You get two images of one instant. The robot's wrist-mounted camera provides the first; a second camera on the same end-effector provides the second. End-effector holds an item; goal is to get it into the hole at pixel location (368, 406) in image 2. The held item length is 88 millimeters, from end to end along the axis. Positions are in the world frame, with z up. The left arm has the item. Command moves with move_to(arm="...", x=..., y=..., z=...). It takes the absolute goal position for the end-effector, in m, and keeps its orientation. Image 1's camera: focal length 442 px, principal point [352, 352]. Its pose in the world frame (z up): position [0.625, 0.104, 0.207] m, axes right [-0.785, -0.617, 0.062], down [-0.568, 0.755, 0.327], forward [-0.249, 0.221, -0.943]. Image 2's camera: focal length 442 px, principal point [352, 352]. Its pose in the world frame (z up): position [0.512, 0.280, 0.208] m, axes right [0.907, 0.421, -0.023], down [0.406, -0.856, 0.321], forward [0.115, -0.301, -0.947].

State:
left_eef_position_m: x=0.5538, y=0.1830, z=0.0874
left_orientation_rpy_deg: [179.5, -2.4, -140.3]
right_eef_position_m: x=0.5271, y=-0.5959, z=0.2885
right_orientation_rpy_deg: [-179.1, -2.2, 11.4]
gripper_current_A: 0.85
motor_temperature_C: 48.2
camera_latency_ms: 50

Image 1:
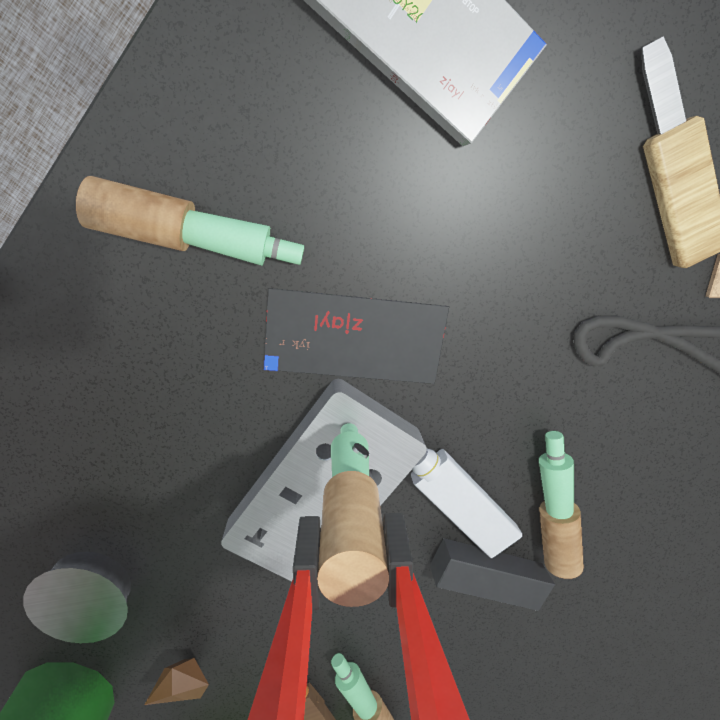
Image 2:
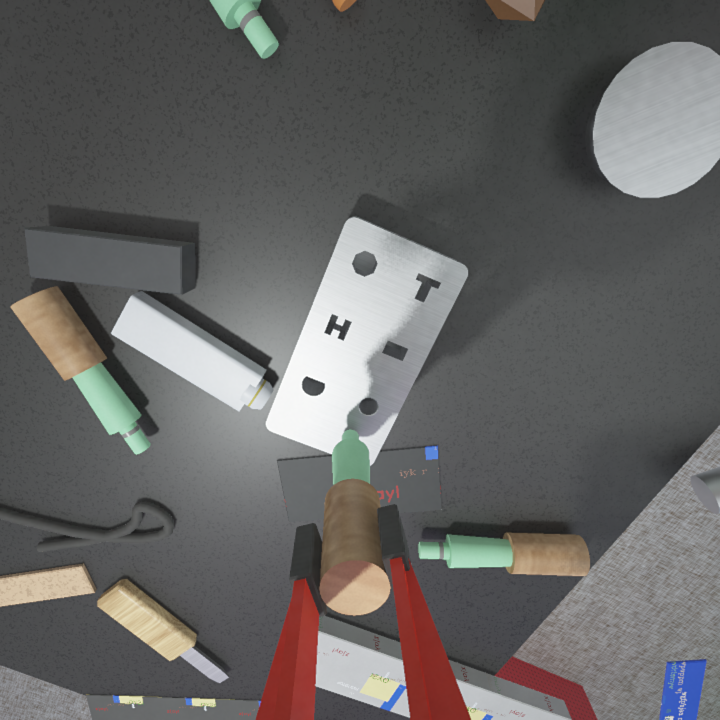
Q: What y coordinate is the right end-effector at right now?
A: -0.5959

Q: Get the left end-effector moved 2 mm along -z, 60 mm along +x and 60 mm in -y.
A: move_to(arm="left", x=0.6138, y=0.1230, z=0.0854)
